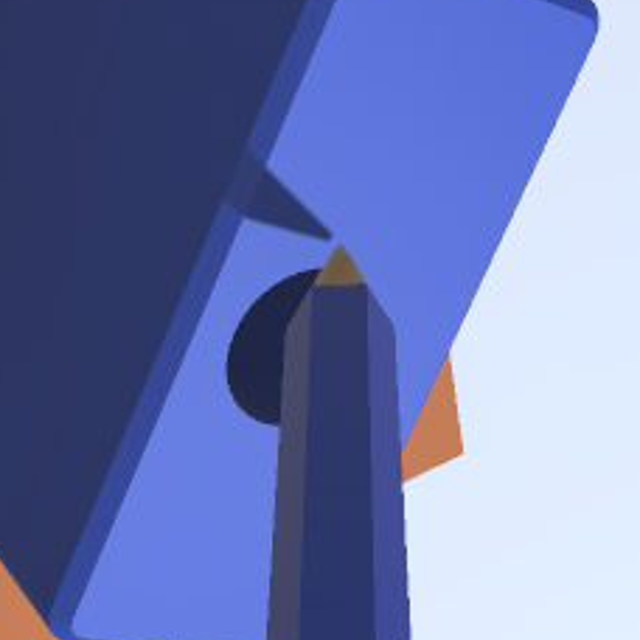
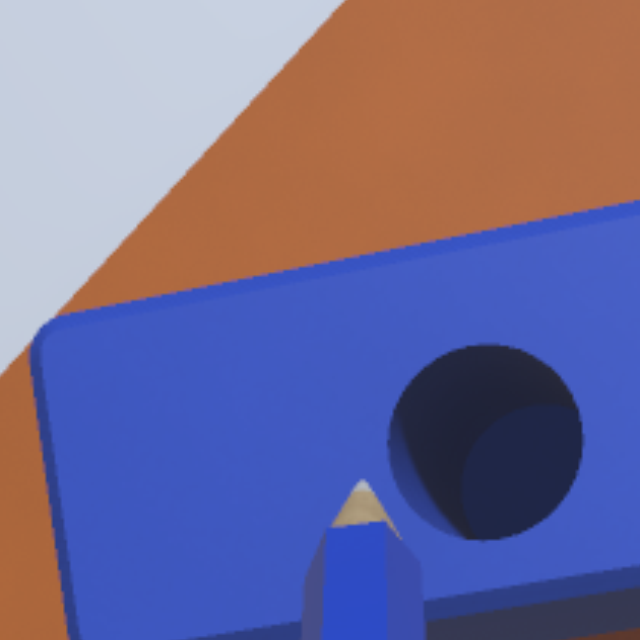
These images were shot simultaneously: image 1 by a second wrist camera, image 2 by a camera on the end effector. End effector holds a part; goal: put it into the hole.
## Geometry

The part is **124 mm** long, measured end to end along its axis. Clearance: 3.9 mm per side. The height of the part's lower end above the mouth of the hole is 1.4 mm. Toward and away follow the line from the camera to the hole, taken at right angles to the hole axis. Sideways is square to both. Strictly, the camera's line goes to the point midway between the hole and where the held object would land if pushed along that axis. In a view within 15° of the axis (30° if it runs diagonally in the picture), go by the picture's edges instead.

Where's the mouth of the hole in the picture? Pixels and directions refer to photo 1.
(305, 348)

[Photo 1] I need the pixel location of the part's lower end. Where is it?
(340, 249)

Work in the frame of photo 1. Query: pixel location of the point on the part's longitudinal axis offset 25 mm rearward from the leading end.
(340, 357)

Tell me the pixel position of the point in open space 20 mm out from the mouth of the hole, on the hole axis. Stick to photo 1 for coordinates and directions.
(409, 446)

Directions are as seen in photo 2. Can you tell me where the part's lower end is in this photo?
(362, 485)

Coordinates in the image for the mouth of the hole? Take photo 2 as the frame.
(484, 442)

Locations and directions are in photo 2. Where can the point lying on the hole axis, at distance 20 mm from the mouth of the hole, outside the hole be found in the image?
(443, 411)

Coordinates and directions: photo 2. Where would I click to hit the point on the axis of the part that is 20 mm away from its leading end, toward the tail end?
(362, 576)

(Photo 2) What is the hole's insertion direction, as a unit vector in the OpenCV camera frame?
[0.21, 0.02, 0.98]

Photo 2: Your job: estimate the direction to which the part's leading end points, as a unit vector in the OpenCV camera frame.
[0.00, -0.45, 0.89]

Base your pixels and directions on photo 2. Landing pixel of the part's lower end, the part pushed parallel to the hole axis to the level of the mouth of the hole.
(365, 486)

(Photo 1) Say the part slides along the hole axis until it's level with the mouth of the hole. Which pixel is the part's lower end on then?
(333, 243)

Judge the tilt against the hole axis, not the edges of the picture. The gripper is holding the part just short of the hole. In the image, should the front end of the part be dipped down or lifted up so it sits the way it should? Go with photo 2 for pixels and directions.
down

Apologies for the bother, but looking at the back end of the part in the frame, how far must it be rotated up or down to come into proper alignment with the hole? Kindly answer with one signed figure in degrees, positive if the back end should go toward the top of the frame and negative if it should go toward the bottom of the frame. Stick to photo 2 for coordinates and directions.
+28°

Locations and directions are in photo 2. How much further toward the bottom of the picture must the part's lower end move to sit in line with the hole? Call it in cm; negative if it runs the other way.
-0.4

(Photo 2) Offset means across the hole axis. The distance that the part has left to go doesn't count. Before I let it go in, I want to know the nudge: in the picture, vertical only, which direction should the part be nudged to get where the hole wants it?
Up

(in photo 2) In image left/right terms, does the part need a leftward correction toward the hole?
No

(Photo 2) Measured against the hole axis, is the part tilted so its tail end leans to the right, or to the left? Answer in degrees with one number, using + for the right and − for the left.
11

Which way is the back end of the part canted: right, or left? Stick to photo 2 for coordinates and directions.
It's canted right.

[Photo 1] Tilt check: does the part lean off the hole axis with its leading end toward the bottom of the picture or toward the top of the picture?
Up

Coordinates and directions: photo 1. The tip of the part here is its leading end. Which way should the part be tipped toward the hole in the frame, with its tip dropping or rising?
dropping
